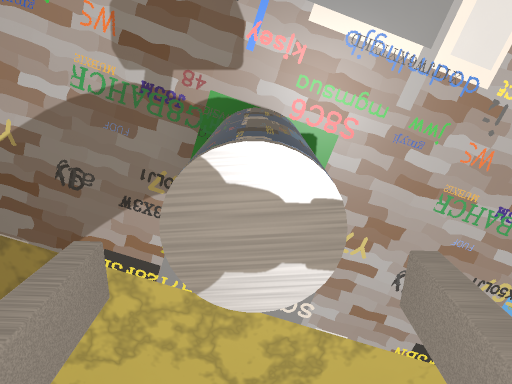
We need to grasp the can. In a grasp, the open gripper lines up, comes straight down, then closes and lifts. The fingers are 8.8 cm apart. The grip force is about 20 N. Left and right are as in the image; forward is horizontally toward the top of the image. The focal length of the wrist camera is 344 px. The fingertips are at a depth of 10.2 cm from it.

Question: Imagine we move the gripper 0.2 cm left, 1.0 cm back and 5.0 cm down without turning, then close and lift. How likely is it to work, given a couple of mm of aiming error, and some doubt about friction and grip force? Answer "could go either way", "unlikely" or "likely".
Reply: likely

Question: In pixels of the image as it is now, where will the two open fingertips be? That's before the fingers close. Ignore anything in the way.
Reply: (152, 229) and (352, 234)

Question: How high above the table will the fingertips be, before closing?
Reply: 9.4 cm
